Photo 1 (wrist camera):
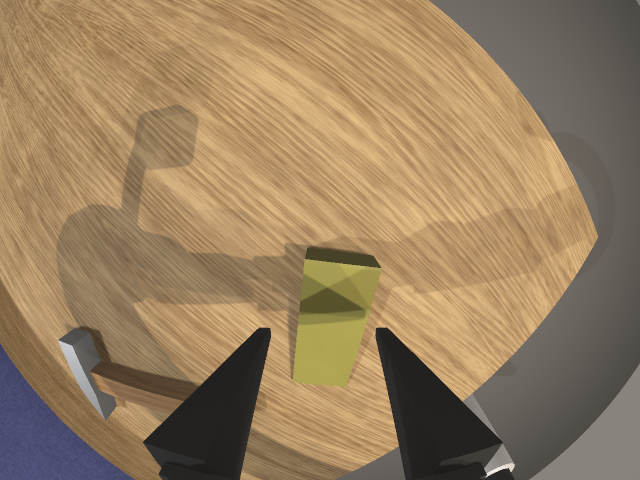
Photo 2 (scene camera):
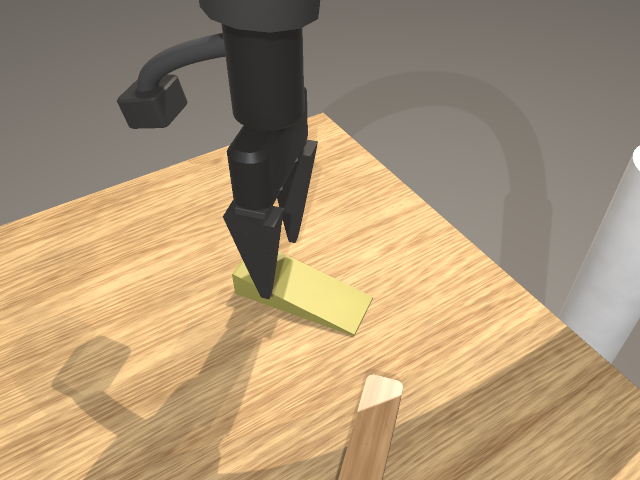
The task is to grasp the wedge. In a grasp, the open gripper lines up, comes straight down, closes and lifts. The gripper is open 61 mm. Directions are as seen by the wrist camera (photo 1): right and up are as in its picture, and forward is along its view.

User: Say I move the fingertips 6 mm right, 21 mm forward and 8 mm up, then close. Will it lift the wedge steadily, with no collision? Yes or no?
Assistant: Yes

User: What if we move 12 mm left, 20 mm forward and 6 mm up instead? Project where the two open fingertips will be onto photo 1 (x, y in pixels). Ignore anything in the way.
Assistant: (257, 312) and (351, 313)

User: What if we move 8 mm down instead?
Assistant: (271, 343) and (374, 343)

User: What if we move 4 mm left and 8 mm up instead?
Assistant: (263, 318) and (369, 319)
